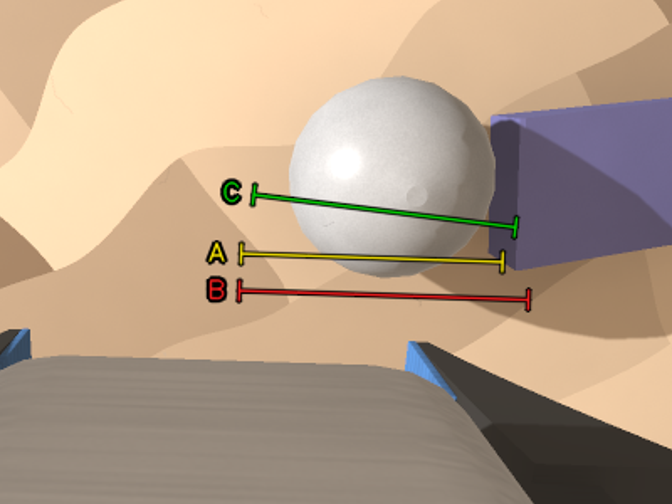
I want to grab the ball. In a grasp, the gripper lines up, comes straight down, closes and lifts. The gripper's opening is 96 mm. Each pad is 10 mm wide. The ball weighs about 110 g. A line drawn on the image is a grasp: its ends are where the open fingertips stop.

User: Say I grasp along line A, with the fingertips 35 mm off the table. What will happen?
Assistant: A finger catches its edge, and pushes it aside.
